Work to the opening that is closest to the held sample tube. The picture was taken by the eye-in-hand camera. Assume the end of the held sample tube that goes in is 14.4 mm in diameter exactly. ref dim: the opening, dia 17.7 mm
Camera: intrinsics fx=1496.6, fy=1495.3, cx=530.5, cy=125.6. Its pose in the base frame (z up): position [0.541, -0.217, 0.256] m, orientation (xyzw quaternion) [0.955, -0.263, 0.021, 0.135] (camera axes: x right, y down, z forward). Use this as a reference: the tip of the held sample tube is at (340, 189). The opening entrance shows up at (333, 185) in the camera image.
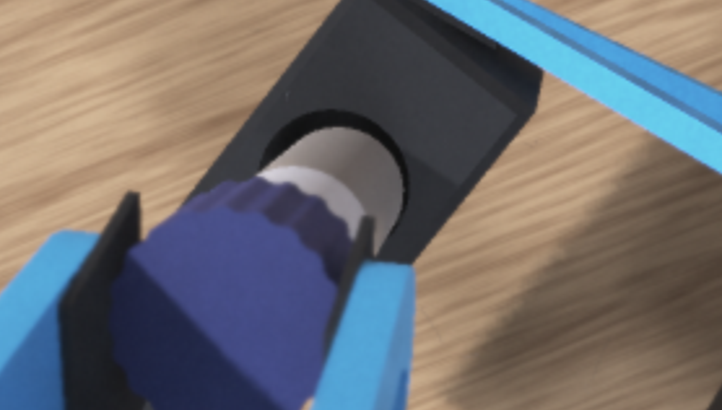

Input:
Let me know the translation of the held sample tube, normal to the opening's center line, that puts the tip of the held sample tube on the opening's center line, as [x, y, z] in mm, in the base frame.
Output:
[-1.3, 0.5, -0.2]
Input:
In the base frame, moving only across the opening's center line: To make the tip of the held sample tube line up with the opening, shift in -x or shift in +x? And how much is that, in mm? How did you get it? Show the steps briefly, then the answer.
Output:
Move right ≈ -1.4 mm, along [0.86, -0.49, 0.14]
Move down in the image ≈ 0.2 mm, along [-0.51, -0.85, 0.11]
x: -1.4 × 0.86 + 0.2 × -0.51 = -1.3 mm
=> 1.3 mm -x
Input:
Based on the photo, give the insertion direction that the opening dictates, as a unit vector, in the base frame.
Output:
[0.07, -0.17, -0.98]
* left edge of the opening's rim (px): (257, 184)
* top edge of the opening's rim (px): (331, 109)
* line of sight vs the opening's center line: 14°
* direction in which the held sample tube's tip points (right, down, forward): [0.03, -0.14, 0.99]
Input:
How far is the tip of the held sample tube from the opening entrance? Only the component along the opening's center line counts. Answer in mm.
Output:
Hard to tell from nearly end-on: about 0 to 18 mm. A side view would help.
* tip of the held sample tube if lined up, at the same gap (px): (328, 190)
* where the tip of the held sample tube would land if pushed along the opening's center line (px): (345, 183)
